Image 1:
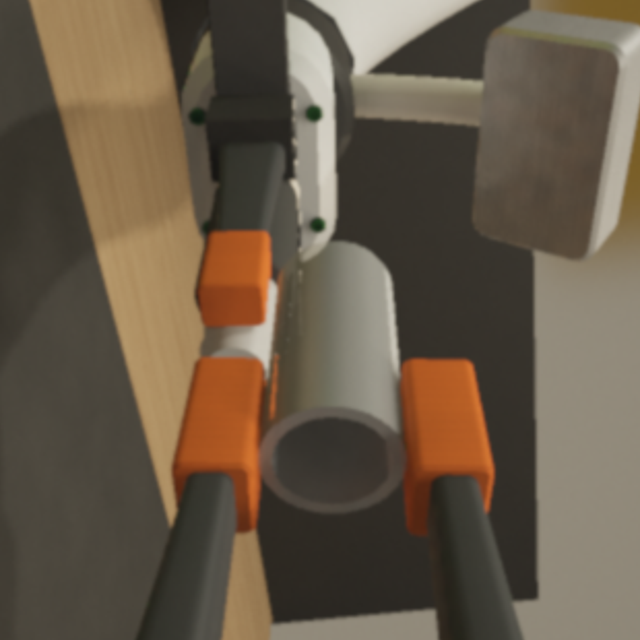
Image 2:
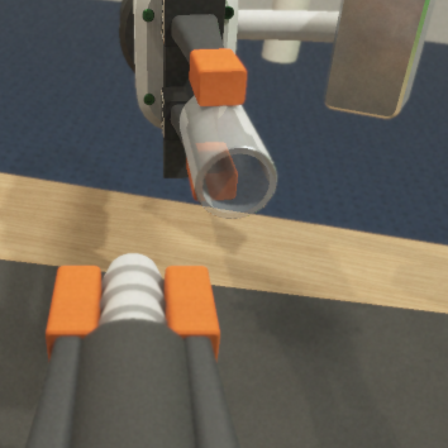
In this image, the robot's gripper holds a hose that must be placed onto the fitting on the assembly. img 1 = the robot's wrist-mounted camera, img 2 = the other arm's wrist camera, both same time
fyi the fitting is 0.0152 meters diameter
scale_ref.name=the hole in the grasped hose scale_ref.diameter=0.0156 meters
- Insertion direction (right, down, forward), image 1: [-0.02, -0.56, 0.83]
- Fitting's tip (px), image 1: [235, 372]
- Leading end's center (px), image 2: [236, 184]
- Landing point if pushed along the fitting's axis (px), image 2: [242, 204]
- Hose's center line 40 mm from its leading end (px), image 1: [332, 460]
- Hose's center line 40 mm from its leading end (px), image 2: [211, 121]
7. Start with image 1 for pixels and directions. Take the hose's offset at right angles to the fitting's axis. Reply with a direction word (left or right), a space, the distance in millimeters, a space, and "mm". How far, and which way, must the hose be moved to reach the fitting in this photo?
left 16.8 mm
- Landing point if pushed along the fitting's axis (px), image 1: [333, 262]
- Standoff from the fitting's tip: 9.0 mm
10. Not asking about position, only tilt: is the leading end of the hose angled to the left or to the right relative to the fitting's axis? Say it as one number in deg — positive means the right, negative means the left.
1
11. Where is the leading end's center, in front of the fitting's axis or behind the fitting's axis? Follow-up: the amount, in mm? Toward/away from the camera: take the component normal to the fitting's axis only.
In front, 25.9 mm
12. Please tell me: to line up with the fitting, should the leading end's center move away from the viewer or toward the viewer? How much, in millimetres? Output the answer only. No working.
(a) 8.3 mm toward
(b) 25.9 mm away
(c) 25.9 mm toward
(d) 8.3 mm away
b
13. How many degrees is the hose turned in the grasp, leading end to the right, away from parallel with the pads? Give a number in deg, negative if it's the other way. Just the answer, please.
0
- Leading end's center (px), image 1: [334, 289]
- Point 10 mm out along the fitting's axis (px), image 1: [231, 406]
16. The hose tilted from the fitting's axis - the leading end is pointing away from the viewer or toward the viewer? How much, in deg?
Toward, 1°
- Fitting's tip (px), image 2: [132, 273]
